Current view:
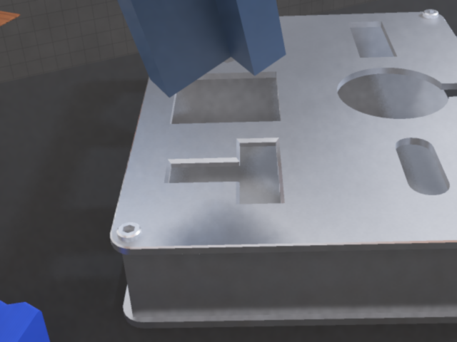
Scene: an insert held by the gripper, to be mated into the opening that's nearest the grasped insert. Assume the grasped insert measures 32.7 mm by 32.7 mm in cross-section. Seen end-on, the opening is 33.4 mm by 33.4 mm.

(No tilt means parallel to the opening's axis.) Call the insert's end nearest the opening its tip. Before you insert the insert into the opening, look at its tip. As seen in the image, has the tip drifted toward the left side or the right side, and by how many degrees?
The right side, 10 degrees

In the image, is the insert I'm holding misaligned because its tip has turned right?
Yes

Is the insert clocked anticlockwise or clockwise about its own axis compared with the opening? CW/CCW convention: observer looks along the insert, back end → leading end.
anticlockwise

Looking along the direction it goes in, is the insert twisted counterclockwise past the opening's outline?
Yes.

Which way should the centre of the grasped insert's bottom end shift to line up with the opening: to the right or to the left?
right

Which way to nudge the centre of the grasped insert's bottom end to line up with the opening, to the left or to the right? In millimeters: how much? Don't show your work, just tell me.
right, 3.0 mm

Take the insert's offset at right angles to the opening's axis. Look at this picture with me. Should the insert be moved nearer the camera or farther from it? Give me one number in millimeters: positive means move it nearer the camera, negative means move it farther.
+8.2 mm

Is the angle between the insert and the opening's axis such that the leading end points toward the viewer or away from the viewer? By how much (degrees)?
away, 18°

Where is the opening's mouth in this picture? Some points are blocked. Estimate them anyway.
(223, 169)

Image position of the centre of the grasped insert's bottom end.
(207, 60)

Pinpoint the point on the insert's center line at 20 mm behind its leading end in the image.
(190, 6)

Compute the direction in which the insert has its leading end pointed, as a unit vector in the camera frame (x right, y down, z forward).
[0.20, 0.59, 0.78]

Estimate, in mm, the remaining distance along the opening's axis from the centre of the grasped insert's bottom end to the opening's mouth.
32.6 mm

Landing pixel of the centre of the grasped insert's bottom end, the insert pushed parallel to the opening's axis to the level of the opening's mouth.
(213, 155)
